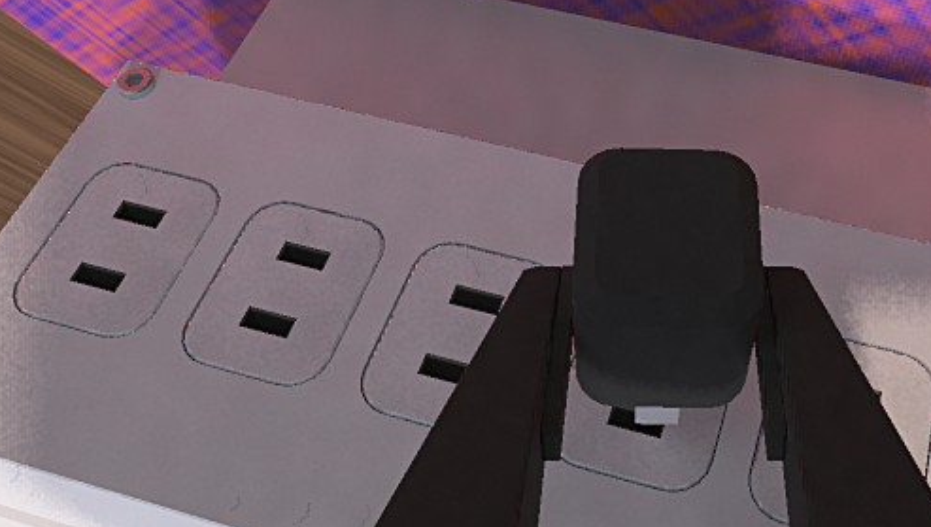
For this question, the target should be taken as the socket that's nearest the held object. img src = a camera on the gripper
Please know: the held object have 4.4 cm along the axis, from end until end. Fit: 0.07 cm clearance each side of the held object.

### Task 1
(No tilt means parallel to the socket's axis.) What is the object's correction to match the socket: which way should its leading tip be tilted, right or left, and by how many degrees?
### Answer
Right, 2 degrees

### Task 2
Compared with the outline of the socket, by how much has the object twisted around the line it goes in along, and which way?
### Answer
Anticlockwise, 15°.

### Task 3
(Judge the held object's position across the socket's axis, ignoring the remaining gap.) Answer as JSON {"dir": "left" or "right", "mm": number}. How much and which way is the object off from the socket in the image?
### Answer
{"dir": "right", "mm": 1}

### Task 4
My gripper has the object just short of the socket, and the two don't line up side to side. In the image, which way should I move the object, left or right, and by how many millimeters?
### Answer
Left, 1 mm

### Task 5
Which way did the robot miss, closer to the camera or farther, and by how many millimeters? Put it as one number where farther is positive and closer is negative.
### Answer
-1 mm

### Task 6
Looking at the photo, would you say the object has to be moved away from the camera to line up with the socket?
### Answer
Yes

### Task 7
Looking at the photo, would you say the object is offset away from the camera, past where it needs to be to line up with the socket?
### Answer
No
